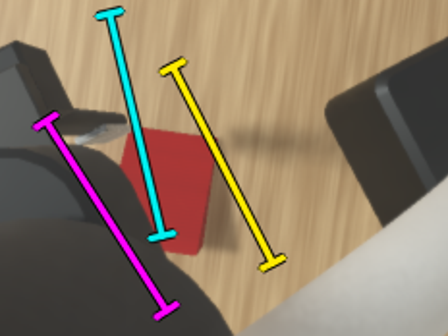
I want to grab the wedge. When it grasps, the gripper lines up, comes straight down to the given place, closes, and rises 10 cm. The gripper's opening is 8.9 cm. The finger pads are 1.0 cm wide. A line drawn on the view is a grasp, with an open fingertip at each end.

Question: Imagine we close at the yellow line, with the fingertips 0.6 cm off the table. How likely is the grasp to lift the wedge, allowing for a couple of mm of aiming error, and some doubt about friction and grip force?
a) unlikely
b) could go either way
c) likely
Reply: a
